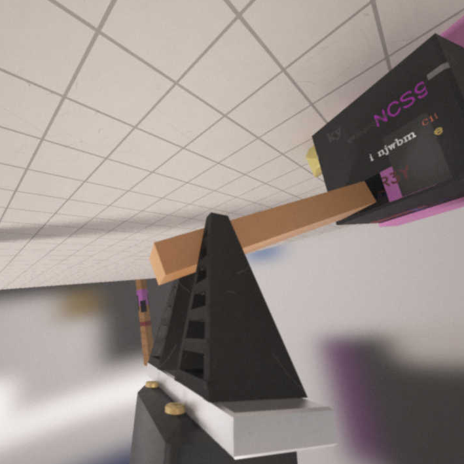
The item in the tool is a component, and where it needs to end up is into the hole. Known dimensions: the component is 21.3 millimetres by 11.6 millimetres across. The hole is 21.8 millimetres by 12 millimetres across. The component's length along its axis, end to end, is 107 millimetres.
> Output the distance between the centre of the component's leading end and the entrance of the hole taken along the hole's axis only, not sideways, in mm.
8.2
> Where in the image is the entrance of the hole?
[362, 193]
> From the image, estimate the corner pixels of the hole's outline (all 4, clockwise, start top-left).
[341, 191], [379, 172], [386, 195], [347, 211]
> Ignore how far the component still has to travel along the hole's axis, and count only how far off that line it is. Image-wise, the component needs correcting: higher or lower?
Higher
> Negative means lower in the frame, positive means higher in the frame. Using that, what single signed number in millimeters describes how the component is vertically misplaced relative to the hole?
-4.3 mm
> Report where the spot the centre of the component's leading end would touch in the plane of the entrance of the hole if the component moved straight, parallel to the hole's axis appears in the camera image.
[362, 201]
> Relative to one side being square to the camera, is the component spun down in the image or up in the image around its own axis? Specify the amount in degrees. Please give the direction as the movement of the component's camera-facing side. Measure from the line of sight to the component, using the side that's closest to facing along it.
11° up
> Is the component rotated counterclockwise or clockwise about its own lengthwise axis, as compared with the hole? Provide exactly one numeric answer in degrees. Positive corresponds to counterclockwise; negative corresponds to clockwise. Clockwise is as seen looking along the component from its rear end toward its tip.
+5
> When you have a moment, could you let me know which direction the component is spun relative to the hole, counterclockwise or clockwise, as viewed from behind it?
Counterclockwise
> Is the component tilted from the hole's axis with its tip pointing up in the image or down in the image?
Up
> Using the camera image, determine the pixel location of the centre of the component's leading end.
[352, 201]
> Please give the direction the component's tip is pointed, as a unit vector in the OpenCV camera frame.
[0.89, -0.28, 0.36]
